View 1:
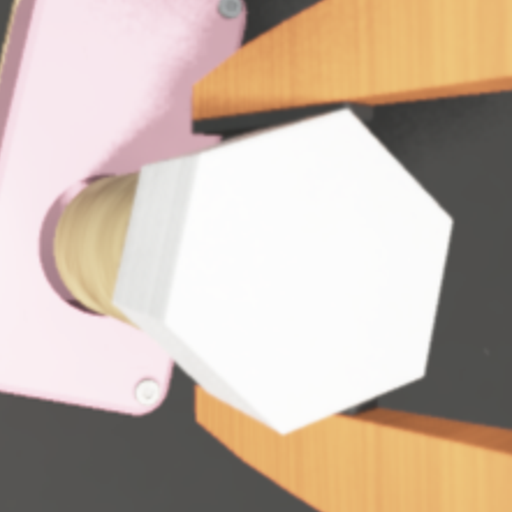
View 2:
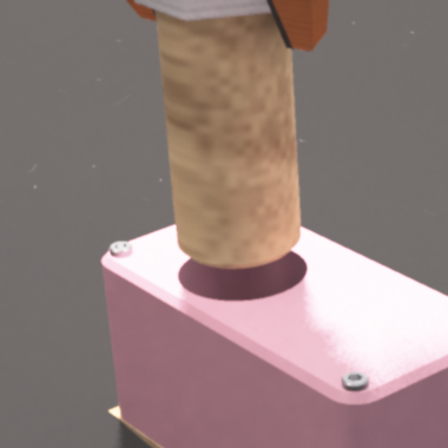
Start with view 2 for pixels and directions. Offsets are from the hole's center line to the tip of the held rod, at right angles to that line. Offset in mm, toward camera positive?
0.8 mm
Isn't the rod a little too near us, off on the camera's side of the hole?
Yes
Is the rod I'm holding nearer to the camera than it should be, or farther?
It's nearer than it should be.
